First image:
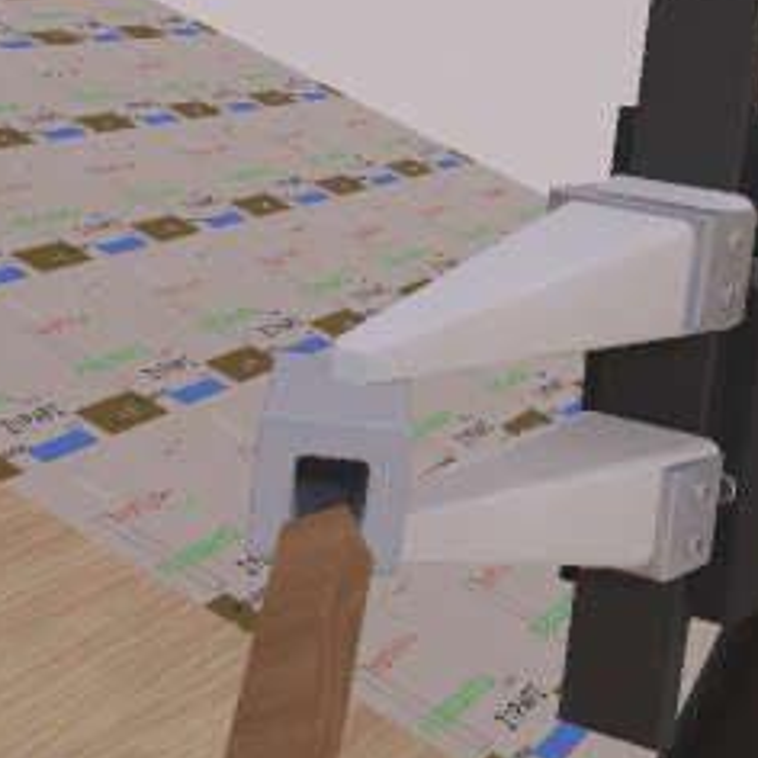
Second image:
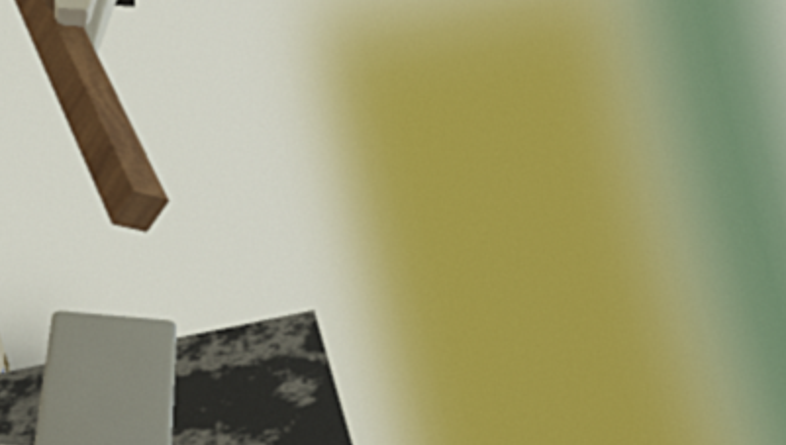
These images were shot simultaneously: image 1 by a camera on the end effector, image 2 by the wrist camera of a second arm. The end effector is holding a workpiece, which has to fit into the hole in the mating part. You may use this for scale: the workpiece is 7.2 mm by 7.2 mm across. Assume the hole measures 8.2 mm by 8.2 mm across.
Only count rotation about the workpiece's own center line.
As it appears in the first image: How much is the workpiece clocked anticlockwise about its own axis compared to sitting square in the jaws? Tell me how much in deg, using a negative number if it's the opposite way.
31
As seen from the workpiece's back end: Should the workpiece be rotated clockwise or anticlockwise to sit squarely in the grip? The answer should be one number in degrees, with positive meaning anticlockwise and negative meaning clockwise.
-31
